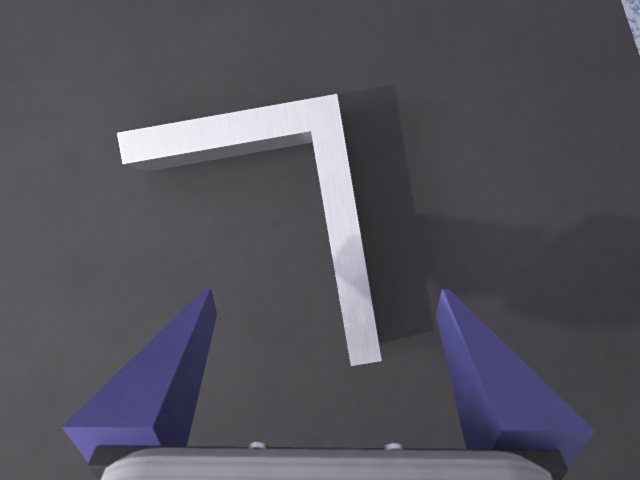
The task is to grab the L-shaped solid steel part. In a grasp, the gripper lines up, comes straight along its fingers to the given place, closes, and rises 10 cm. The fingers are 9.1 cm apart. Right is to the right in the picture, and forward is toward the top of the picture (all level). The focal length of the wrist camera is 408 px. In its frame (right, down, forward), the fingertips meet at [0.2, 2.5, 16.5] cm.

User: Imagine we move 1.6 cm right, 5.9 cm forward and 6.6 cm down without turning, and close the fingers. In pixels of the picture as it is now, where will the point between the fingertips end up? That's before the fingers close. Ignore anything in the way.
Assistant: [355, 175]

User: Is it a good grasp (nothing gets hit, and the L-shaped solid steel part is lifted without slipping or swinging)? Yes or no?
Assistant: Yes

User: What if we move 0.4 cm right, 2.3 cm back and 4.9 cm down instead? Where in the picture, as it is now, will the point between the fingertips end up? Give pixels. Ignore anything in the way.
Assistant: [333, 326]

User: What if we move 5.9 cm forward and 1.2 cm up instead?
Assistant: [326, 150]
